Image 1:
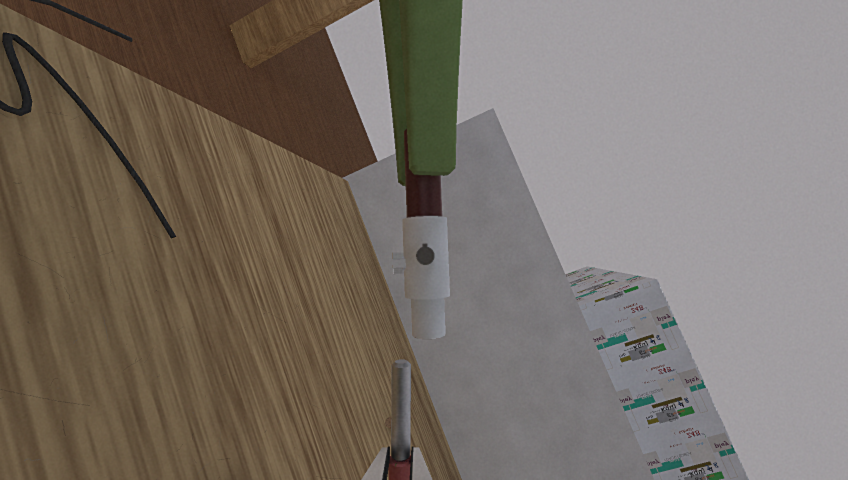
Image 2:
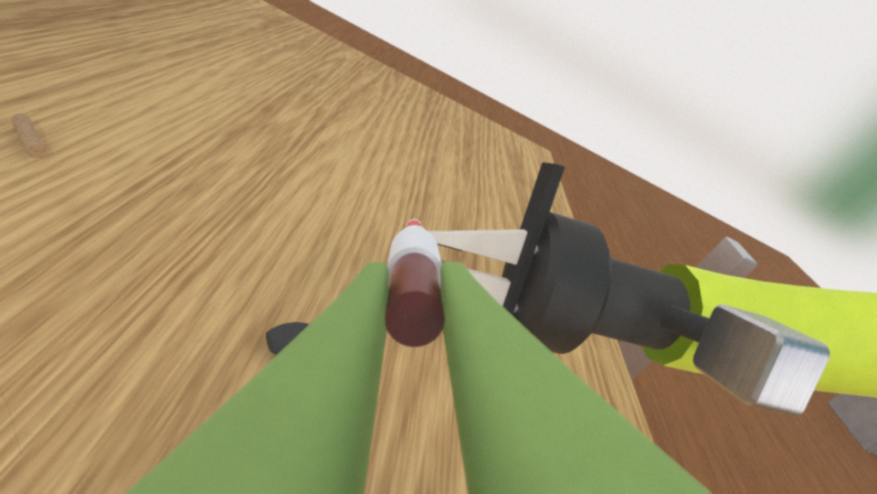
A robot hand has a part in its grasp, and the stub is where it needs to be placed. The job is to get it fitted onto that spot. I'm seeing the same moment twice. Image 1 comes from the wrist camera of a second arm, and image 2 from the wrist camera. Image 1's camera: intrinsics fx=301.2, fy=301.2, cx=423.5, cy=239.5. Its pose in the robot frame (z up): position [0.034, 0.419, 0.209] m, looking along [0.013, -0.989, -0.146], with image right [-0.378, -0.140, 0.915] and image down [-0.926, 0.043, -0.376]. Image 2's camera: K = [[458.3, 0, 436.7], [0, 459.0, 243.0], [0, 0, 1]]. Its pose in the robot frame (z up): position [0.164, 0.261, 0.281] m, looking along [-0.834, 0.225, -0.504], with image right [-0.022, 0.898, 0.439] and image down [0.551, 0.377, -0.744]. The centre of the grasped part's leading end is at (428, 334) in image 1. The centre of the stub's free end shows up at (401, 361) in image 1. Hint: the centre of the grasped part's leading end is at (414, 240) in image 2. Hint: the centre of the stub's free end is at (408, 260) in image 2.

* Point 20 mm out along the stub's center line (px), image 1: (401, 312)
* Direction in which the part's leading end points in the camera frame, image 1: [0.04, 1.00, -0.05]
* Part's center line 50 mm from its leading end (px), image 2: (414, 276)
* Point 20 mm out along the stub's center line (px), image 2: (406, 270)
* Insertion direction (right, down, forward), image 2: [-0.02, -0.19, 0.98]
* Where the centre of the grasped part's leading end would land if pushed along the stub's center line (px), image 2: (414, 236)
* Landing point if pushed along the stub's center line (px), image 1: (428, 361)
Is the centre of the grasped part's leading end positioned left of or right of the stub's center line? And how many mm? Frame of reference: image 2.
Right, 3.0 mm
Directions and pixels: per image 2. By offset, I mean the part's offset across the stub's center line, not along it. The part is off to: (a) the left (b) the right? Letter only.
b
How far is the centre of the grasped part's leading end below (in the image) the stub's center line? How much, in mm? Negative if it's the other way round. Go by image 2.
-11.0
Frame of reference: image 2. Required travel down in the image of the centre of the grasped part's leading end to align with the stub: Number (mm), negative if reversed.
11.0
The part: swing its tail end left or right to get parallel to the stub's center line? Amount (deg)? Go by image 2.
Left, 2 degrees
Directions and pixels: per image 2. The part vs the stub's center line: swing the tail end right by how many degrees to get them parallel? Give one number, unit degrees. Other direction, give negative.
-2
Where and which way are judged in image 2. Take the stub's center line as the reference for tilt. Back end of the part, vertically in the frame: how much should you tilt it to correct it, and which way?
3°, up
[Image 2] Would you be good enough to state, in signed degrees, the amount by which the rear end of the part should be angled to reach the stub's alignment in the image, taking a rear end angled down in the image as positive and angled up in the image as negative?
-3°
